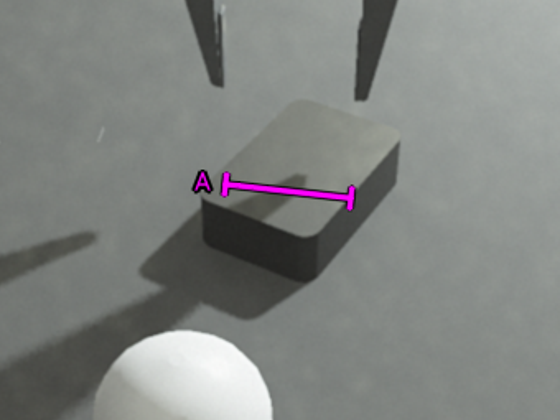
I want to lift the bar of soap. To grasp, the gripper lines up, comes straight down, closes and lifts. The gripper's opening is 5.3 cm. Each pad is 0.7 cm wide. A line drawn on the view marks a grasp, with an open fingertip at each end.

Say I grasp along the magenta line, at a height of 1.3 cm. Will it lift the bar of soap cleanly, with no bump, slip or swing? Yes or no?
No
